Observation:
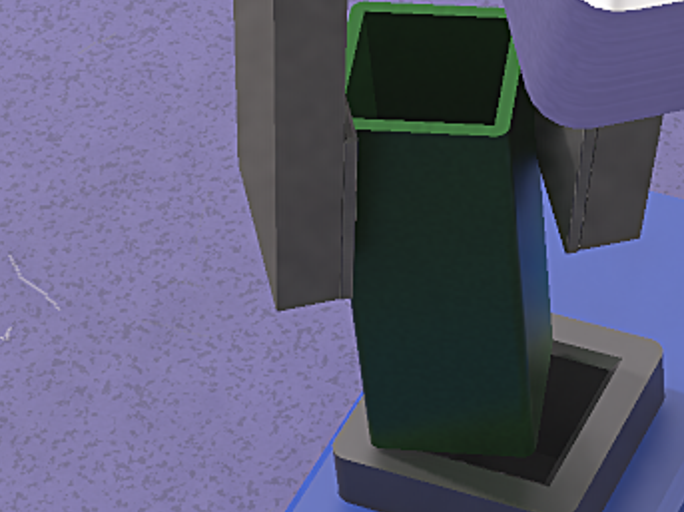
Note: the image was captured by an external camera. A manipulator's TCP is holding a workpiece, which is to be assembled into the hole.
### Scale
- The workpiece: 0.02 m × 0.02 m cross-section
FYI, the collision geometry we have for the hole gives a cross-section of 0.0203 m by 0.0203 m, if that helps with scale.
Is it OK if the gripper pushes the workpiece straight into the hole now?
No. Tilt the workpiece's top 3.8° away from the viewer, pivoting on its bottom. Roll it 16.2° clockwise, as seen from its top. Move the workpiece 4.3 mm to the right and 0.7 mm toward the viewer. Then slide it straight in.
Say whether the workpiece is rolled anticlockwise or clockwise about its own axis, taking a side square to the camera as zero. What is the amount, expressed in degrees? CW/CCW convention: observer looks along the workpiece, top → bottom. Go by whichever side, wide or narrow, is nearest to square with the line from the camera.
clockwise, 12.4°
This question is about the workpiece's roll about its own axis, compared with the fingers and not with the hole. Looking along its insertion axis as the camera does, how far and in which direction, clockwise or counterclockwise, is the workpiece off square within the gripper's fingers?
It's 22.4° clockwise off square in the fingers.
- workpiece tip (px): (462, 389)
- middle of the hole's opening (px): (499, 397)
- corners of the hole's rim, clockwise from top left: (457, 322), (609, 362), (543, 477), (387, 433)
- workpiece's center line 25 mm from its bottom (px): (447, 248)
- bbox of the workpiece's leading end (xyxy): [368, 323, 554, 457]
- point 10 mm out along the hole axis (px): (494, 339)
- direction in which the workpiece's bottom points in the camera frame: [0.04, 0.66, 0.75]
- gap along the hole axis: 1.3 mm
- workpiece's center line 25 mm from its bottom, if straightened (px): (447, 237)
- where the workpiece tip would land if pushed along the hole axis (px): (463, 396)
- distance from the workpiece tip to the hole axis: 4.4 mm
